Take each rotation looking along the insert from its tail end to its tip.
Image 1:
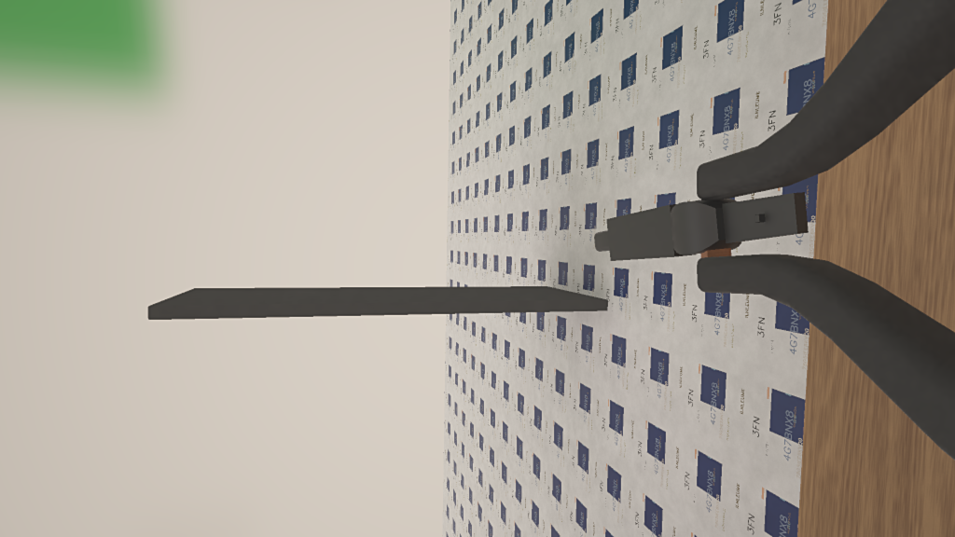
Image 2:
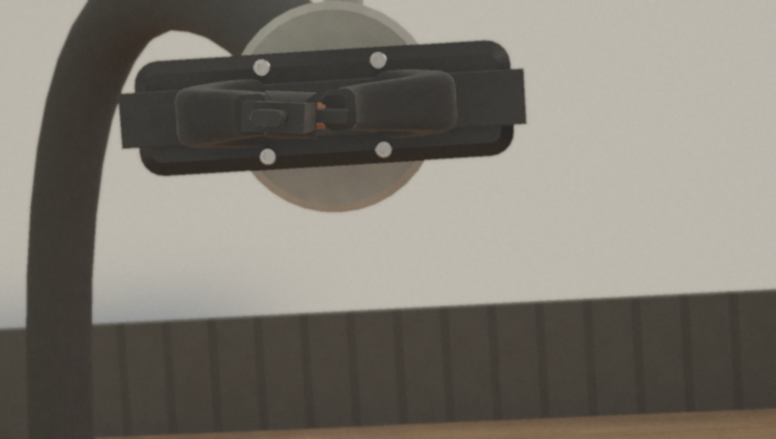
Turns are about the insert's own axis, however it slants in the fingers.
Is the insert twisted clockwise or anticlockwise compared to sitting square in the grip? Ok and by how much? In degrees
Anticlockwise, 6°
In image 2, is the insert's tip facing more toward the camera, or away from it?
Toward
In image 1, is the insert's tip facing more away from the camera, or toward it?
Away
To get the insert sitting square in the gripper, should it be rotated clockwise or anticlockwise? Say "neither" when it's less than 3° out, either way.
Clockwise
